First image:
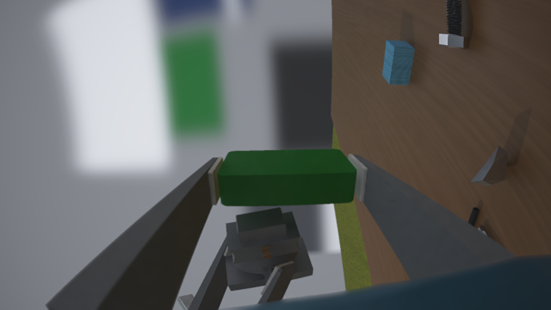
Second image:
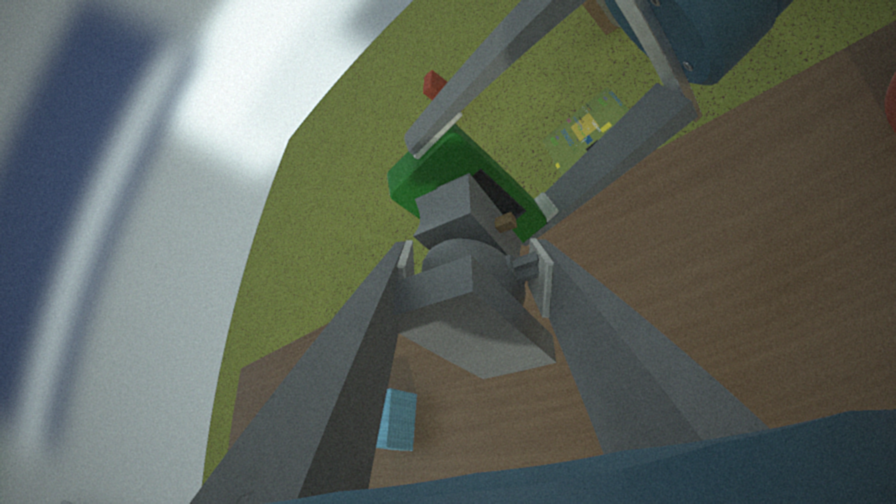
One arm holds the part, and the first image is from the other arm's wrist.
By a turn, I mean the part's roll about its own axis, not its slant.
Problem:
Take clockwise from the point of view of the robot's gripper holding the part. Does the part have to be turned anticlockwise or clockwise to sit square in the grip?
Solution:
Clockwise
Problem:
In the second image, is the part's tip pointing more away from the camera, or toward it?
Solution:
Away
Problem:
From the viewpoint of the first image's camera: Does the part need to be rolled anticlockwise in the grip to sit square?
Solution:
Yes
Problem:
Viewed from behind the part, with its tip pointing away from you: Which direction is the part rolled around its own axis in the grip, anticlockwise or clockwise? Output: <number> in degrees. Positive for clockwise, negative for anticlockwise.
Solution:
-31
